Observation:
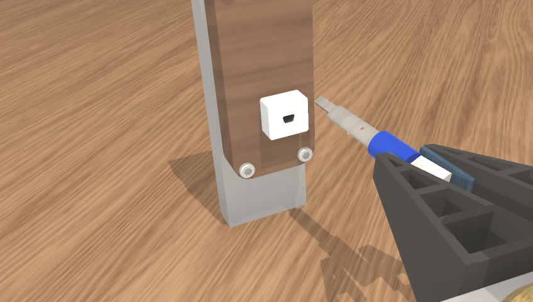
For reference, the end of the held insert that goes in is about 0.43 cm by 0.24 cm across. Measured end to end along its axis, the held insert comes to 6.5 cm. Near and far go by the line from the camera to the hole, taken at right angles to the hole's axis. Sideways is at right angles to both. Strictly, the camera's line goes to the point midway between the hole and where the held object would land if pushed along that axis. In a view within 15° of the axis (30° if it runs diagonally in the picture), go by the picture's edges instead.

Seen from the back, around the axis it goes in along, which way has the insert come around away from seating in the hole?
Counterclockwise
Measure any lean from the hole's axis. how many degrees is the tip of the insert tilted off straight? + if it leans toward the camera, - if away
+10°
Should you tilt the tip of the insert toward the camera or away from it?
away
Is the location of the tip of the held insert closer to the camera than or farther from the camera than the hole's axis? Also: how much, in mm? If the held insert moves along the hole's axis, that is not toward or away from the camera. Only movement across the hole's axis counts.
4.6 mm farther
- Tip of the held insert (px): [318, 100]
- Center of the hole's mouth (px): [288, 118]
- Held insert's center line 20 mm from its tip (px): [349, 122]
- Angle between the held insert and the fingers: 10 degrees
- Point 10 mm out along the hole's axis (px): [299, 129]
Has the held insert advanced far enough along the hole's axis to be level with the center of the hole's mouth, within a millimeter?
Yes
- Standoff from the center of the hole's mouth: 0.7 mm
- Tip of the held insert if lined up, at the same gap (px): [289, 119]
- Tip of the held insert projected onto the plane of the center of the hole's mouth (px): [317, 99]
